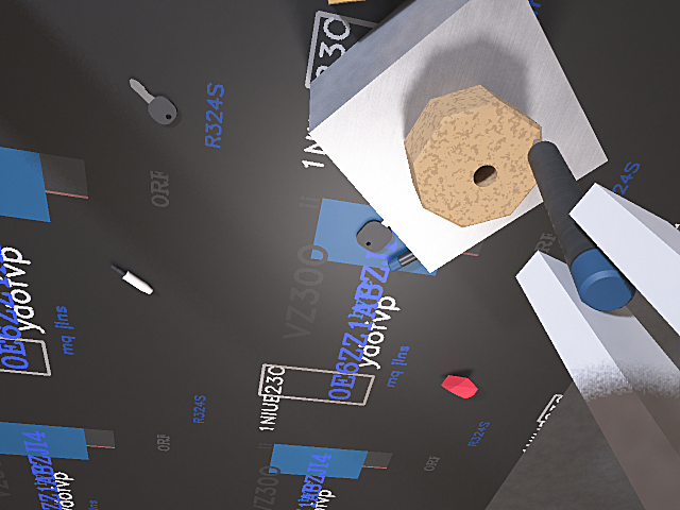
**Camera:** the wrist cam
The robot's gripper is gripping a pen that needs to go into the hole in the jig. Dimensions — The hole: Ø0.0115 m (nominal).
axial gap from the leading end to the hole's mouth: 22 mm
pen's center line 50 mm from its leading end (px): [557, 185]
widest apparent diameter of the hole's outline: 25 px
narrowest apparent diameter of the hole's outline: 20 px
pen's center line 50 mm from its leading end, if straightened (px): [597, 192]
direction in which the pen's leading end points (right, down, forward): [0.21, -0.51, 0.83]
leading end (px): [535, 138]

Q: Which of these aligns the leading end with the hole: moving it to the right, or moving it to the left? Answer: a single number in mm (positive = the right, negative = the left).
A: -9

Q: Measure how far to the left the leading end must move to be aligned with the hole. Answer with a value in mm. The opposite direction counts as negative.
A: 9
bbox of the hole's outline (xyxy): [473, 164, 497, 187]
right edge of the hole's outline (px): [496, 175]

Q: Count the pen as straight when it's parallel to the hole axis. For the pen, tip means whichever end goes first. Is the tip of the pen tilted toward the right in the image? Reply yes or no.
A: yes

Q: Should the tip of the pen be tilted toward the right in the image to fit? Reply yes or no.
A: no
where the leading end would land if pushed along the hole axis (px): [515, 121]

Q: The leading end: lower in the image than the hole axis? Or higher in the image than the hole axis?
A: higher

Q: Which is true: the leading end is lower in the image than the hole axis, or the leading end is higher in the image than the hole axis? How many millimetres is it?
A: higher, 26 mm
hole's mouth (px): [485, 176]
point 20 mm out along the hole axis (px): [499, 194]

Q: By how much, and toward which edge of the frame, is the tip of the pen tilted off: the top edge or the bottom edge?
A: 2° toward the bottom edge

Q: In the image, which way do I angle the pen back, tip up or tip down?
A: Tip up
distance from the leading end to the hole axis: 28 mm
